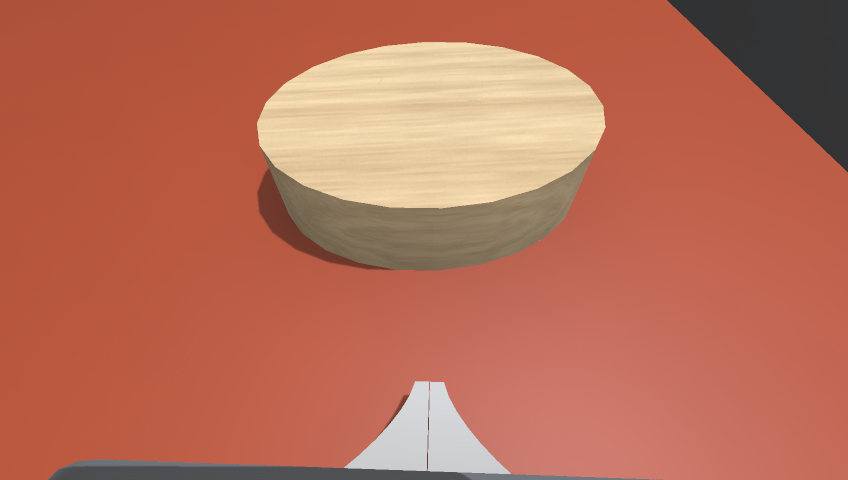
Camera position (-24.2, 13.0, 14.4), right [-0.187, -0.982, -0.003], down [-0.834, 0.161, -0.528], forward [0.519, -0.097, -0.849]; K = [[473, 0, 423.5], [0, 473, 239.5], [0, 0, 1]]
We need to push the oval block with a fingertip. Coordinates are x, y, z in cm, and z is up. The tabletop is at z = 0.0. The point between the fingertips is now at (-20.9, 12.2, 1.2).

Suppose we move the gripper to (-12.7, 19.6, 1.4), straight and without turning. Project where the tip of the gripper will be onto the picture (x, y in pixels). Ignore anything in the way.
(175, 193)

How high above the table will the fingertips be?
1.4 cm

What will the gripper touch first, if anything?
Nothing
